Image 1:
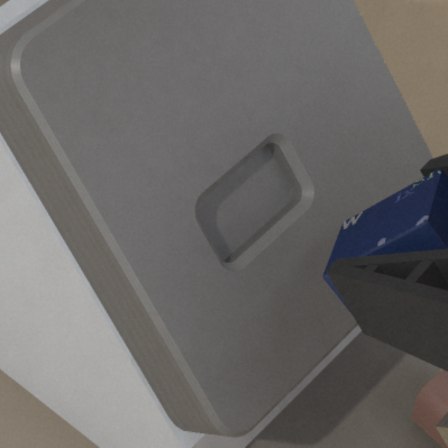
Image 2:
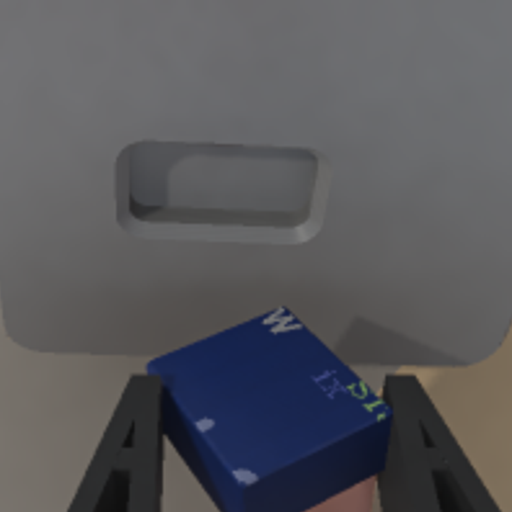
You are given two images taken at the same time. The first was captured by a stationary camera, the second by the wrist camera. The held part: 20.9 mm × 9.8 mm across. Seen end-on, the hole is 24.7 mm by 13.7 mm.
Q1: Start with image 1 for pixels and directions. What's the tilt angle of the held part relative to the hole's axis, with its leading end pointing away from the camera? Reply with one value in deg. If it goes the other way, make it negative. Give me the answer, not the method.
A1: -20
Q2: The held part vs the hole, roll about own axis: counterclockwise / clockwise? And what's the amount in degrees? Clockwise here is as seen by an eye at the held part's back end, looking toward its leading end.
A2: 3 degrees counterclockwise
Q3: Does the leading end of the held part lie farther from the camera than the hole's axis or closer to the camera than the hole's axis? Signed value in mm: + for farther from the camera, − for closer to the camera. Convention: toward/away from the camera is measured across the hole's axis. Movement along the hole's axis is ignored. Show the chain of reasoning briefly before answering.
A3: Image 1: leading end at (347, 268), hole at (256, 201)
Image 2: leading end at (218, 359), hole at (222, 195)
Let g be the gap along the axis, d the offset away from image 1's camera, and s the offset downward in image 1
s ≈ 13.3 mm
In image 1 it looks 15.9 mm out along the axis: 0.64 g + 0.77 d - 0.03 s = 15.9
In image 2 it looks -1.0 mm across the axis (right is positive): 0.8 d - 0.61 s = -1.0
Solving: g = 14.8 mm, d = 8.9 mm
Answer: 8.9
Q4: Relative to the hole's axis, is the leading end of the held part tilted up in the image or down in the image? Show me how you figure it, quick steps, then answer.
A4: Leading end at (347, 268)
20 mm back along its center line: (437, 220)
If it were straight, that would be at (426, 266)
The difference has a component of 45.8 px up in the image
At about 5.66 px/mm, that's 45.8 / 5.66 = 8.1 mm
Its back end leans asin(8.1 / 20) = 24° that way, so its leading end points down in the image
Answer: Down
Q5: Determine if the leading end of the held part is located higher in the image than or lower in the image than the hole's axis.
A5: Lower
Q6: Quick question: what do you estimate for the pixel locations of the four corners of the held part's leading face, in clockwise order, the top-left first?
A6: (342, 221), (372, 260), (353, 317), (321, 276)
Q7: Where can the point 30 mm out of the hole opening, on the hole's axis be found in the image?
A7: (366, 193)
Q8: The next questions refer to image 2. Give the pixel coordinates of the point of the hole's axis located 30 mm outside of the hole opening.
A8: (226, 376)
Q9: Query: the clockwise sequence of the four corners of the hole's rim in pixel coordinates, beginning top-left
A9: (128, 150), (322, 158), (308, 236), (128, 229)
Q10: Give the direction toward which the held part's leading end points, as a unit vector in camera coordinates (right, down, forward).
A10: [-0.49, -0.45, 0.75]
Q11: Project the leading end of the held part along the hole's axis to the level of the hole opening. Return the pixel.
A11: (217, 279)
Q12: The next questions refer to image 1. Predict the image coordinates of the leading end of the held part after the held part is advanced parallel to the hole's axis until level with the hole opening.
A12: (295, 269)
